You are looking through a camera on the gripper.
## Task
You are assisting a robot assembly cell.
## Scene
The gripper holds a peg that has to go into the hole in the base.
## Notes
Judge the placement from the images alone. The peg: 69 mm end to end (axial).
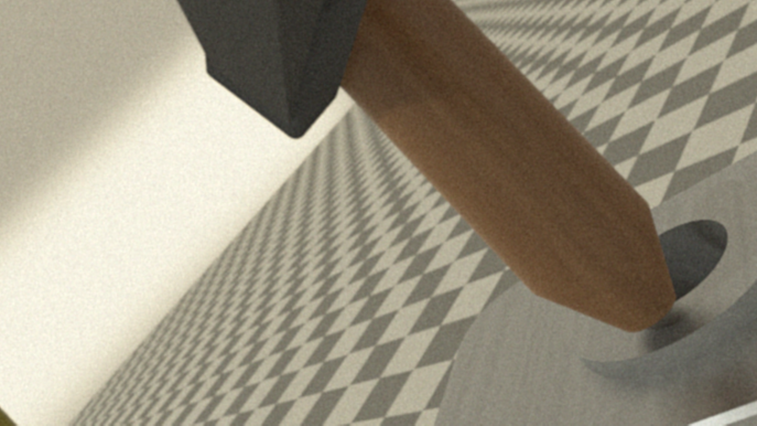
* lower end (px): (649, 312)
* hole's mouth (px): (664, 267)
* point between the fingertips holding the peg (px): (334, 10)
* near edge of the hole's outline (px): (691, 291)
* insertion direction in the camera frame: [0.70, 0.71, 0.00]
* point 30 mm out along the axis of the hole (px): (468, 66)
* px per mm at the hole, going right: 9.7
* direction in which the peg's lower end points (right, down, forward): [0.67, 0.74, -0.10]
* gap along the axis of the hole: 1.4 mm
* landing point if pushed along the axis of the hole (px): (659, 321)
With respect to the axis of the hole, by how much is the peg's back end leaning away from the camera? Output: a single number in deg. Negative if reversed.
6
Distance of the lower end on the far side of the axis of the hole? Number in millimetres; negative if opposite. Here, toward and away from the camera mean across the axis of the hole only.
-8.0
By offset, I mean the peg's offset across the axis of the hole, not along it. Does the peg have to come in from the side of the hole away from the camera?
No
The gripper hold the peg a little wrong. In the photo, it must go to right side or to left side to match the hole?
Right side
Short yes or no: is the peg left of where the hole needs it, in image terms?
Yes
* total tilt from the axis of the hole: 6°
